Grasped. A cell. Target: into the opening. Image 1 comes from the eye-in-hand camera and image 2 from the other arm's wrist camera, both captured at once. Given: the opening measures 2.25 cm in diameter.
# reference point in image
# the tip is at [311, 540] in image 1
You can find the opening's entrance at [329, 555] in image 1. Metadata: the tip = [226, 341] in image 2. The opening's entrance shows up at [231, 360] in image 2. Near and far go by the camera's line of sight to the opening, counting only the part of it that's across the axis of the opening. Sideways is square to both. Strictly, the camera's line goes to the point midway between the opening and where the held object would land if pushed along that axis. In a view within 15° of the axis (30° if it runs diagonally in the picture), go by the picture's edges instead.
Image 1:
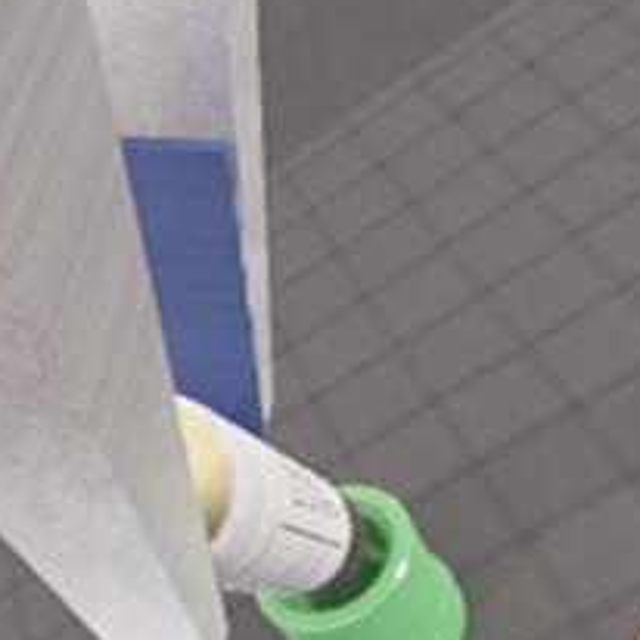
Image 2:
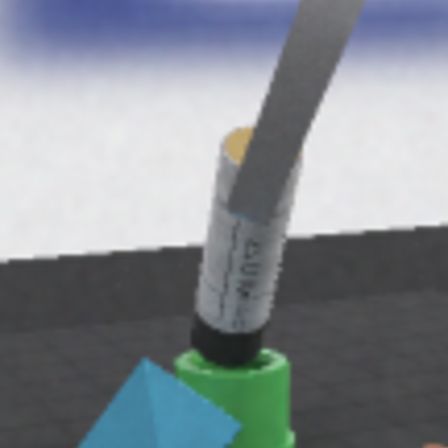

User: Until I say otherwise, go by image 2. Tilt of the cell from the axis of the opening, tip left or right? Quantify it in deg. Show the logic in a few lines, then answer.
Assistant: Tip at [226, 341]
30 mm back along its center line: [240, 266]
If it were straight, that would be at [224, 241]
The difference has a component of 15.2 px right
At about 3.56 px/mm, that's 15.2 / 3.56 = 4.3 mm
Its top leans asin(4.3 / 30) = 8° that way, so its tip points left
Answer: 8° left

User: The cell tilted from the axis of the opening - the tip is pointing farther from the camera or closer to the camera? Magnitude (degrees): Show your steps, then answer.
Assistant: If it were straight, the cell would be seen about 76° from end-on
It's seen about 45° from end-on
Its top leans 76 - 45 = 31° closer to the camera, so its tip points farther from the camera
Answer: 31° farther
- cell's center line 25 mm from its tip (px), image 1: [271, 527]
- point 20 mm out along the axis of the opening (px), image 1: [283, 491]
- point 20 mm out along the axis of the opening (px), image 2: [229, 293]
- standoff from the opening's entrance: 5.5 mm
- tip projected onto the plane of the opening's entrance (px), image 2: [226, 360]
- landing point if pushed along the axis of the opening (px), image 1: [322, 556]
